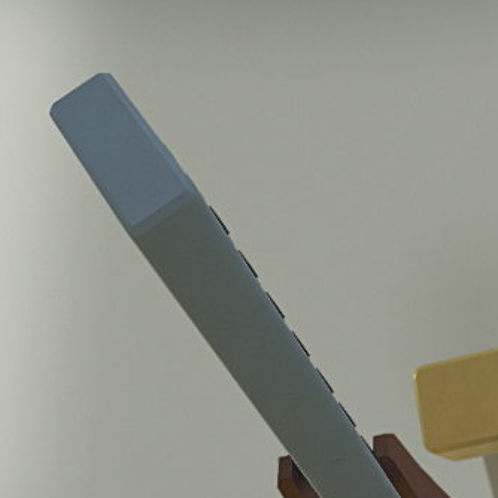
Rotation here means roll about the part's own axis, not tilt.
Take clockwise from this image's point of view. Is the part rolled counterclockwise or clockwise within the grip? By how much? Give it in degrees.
29° counterclockwise
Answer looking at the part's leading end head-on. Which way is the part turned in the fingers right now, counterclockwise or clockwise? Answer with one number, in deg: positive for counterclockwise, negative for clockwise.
29
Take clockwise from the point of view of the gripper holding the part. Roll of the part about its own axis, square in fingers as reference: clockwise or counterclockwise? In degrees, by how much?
29° clockwise
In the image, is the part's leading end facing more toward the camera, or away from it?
toward
